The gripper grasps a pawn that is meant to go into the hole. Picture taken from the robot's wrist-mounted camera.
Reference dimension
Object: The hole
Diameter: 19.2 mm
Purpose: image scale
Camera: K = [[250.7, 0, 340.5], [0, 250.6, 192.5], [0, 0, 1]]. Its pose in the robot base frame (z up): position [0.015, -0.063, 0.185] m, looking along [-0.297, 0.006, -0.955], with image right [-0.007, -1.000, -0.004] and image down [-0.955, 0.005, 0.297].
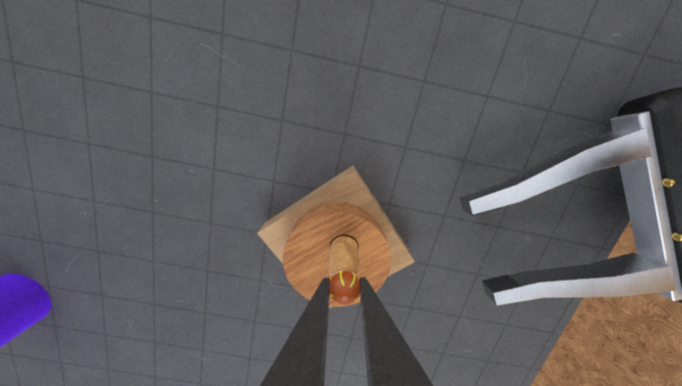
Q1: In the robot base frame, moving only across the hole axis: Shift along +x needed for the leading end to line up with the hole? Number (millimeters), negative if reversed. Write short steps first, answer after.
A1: Move right ≈ 0.1 mm, along [0.01, -1.00, 0.00]
Move farther from the camera ≈ -0.1 mm, along [-1.00, -0.01, 0.00]
x: 0.1 × 0.01 + -0.1 × -1.0 = 0.1 mm
Answer: +0.1
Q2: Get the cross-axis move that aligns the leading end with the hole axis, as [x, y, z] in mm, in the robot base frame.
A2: [0.1, -0.1, 0.0]
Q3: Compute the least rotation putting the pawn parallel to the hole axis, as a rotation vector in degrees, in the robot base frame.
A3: [0, 0, 0]
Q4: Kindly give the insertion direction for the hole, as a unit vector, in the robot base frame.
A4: [0.00, 0.00, -1.00]
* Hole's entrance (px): (344, 247)
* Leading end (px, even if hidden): (344, 248)
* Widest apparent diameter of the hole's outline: 29 px
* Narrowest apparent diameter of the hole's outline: 26 px
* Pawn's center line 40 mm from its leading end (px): (344, 289)
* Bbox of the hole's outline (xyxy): [329, 234, 358, 260]
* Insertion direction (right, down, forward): [0.00, -0.30, 0.95]
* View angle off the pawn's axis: 30 degrees
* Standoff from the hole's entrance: 1.0 mm
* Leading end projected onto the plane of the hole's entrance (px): (344, 247)
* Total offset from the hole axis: 0.1 mm
